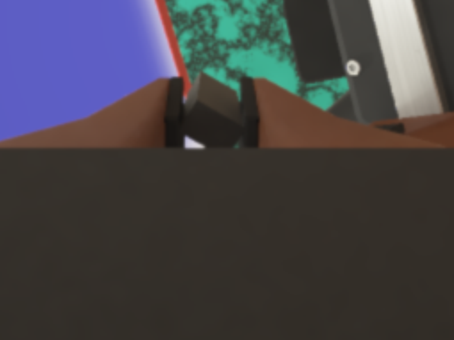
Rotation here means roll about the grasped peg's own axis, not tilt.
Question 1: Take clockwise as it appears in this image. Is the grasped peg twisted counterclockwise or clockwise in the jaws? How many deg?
Clockwise, 30°
